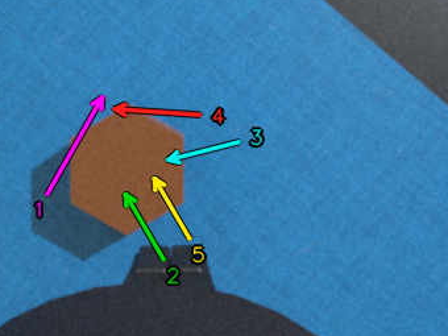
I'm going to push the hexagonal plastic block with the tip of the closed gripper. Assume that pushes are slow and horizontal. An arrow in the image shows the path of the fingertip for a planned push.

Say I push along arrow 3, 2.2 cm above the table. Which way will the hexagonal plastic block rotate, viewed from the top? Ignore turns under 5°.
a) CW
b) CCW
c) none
c
